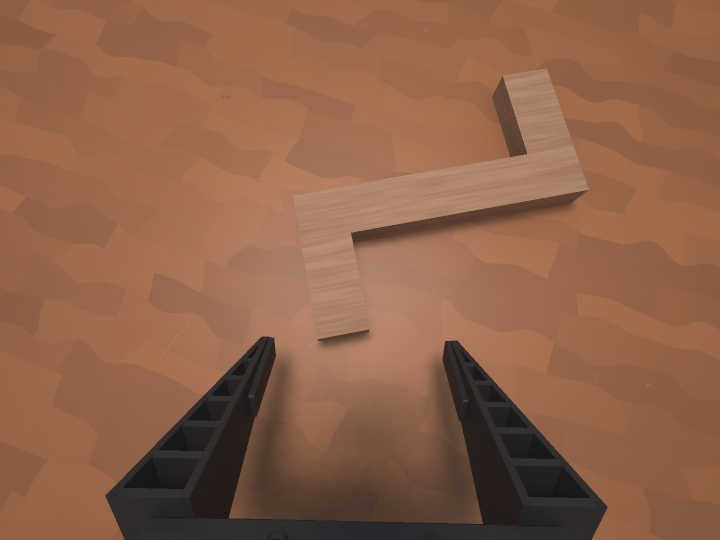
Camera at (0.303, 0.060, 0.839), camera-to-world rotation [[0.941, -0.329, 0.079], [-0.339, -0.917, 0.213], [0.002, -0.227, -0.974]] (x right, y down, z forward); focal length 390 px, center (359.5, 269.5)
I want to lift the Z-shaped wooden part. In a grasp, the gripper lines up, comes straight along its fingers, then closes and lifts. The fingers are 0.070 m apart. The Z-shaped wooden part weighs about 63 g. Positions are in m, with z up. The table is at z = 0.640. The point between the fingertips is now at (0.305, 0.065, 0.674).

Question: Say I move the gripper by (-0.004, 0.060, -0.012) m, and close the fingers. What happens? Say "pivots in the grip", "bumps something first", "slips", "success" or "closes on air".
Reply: closes on air
